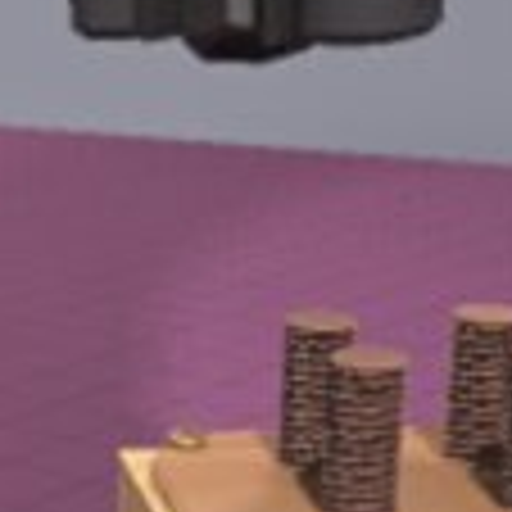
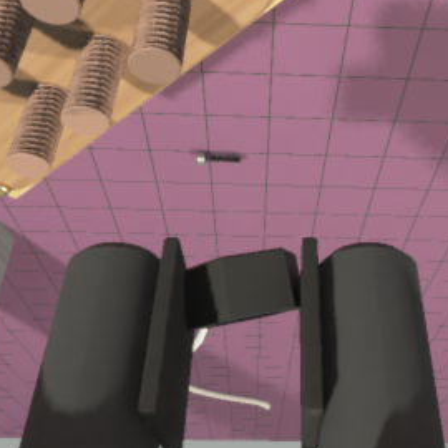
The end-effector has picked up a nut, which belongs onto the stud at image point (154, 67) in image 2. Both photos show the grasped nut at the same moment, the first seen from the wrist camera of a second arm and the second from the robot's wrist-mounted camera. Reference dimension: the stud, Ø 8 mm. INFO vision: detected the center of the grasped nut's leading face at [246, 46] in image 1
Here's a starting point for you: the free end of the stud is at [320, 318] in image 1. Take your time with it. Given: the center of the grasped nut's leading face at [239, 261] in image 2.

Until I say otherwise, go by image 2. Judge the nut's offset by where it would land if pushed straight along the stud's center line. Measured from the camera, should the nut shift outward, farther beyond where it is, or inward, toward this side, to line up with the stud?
Inward

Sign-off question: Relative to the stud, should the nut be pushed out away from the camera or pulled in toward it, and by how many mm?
In toward the camera, 2 mm
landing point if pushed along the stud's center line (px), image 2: [248, 89]

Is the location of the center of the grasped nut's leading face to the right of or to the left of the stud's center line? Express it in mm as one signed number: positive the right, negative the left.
+14

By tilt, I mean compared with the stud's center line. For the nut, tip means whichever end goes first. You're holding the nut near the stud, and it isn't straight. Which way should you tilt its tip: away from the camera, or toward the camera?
away
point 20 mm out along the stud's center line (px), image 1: [332, 131]

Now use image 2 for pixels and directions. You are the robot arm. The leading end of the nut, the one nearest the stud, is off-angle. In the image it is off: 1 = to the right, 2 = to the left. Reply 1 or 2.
2

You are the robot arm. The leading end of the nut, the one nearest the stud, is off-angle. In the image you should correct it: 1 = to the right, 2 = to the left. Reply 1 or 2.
1
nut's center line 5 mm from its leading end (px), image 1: [248, 2]
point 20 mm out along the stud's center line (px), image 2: [132, 184]
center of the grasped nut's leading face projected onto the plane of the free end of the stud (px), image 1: [235, 295]

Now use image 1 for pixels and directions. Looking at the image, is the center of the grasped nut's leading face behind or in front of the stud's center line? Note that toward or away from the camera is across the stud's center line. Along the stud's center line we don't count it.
behind
